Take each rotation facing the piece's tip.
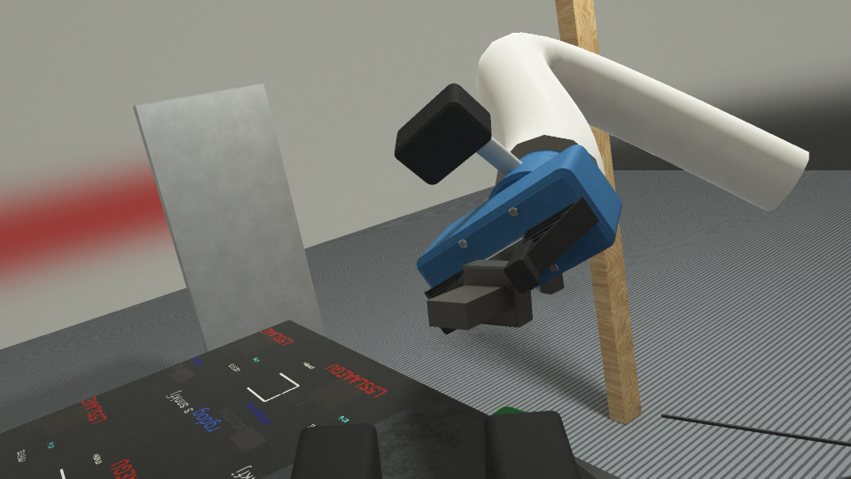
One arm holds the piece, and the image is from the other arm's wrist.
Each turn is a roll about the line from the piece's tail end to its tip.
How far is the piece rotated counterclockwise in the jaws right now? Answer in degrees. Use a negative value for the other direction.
-28
